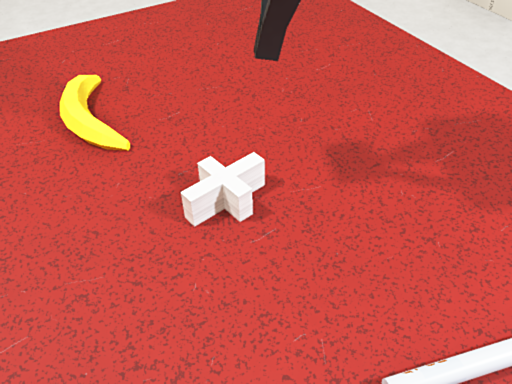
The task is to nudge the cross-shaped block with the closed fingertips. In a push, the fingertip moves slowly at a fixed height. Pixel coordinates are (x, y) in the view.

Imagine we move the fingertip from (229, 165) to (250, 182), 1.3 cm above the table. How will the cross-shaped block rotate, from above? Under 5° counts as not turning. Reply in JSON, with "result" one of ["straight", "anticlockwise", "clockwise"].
{"result": "clockwise"}
